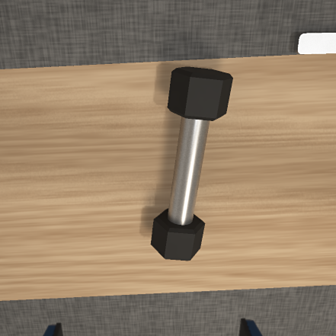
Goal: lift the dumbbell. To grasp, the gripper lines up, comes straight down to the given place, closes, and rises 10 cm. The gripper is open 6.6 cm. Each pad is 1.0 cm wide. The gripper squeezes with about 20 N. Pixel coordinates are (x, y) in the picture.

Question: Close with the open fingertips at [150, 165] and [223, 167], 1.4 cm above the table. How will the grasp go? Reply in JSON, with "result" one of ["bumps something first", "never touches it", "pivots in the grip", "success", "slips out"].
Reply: {"result": "success"}
